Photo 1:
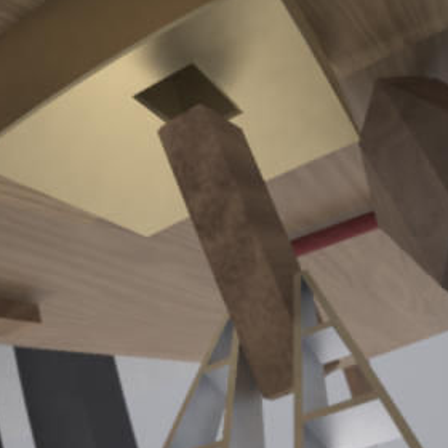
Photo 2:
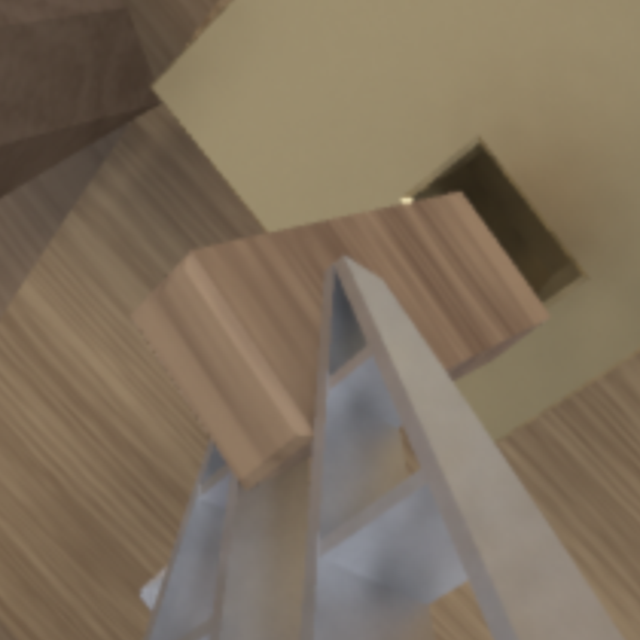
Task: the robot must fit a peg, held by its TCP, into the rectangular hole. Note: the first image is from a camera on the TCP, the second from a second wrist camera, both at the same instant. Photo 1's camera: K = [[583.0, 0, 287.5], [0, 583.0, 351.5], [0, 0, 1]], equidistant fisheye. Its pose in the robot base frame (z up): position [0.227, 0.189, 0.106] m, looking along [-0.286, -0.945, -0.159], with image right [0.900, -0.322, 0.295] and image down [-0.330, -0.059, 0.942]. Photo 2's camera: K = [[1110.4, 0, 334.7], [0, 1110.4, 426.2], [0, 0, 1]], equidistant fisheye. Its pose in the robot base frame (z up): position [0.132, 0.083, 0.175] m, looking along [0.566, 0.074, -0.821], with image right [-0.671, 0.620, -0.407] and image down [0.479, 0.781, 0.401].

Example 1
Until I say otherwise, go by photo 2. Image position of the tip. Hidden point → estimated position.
(480, 275)
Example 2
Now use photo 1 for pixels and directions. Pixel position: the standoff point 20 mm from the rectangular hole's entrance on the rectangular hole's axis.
(213, 179)
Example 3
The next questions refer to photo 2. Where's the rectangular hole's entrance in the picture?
(493, 237)
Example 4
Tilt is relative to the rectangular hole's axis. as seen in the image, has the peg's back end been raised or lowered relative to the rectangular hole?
it's been raised.
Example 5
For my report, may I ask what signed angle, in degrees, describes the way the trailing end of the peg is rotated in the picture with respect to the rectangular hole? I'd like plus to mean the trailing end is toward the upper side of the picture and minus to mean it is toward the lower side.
+6°
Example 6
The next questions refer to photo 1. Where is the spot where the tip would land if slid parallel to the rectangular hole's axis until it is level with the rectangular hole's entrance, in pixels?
(191, 95)
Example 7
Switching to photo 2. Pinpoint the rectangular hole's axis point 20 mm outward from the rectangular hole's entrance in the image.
(448, 277)
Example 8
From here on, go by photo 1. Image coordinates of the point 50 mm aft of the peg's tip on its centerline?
(290, 346)
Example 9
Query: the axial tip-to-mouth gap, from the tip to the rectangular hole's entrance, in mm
8.3 mm
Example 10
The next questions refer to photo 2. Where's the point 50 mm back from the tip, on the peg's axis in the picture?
(262, 356)
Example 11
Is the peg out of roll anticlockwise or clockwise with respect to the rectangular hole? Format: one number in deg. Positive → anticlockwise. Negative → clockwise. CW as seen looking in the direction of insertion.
2
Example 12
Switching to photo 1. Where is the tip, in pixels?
(200, 125)
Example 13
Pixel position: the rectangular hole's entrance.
(191, 104)
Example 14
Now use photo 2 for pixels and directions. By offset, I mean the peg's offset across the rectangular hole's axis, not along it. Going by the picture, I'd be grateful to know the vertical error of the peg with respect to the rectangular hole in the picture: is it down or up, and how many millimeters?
Down, 3.1 mm
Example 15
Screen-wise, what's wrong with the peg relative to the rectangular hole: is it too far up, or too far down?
It's too far down on the screen.
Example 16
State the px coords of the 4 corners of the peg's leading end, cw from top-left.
(420, 239), (463, 201), (543, 313), (497, 348)
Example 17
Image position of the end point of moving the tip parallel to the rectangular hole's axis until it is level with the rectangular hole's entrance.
(497, 258)
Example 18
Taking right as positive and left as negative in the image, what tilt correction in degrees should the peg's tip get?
-8°
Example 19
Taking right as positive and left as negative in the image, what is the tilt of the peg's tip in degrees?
8°
